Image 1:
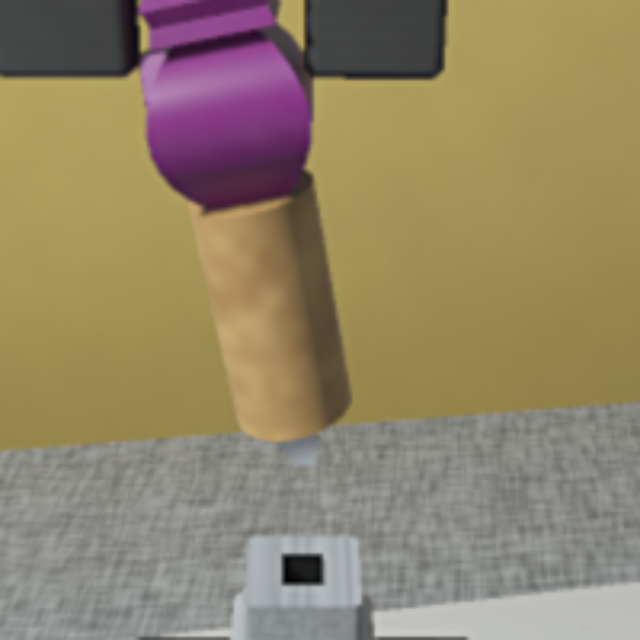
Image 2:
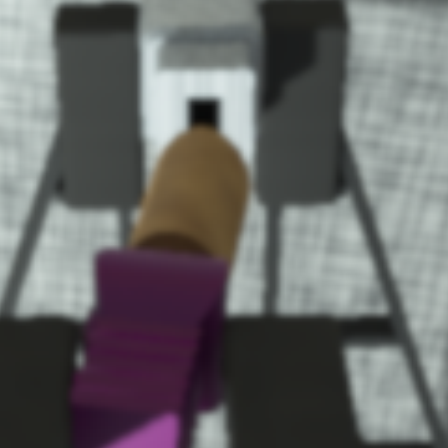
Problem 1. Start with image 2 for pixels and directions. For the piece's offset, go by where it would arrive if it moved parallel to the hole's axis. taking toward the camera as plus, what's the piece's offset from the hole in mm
+1.5 mm

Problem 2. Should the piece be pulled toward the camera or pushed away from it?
pushed

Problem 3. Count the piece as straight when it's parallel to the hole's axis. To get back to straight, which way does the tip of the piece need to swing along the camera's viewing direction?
Toward the camera

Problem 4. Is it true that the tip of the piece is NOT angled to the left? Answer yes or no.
yes

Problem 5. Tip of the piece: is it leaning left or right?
Right.
